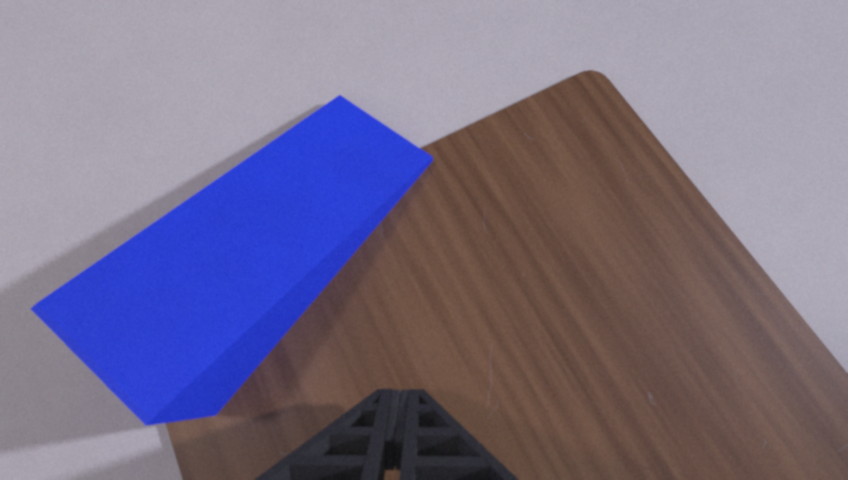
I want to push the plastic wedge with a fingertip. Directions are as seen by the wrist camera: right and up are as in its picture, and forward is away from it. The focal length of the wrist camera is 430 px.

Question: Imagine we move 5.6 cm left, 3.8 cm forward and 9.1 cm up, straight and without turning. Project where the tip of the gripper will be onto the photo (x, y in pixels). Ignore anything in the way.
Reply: [264, 132]

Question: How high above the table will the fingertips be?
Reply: 0.5 cm

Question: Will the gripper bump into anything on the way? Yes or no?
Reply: Yes

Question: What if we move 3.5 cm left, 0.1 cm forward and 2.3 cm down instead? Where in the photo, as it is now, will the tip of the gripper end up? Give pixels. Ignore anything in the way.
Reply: [286, 476]
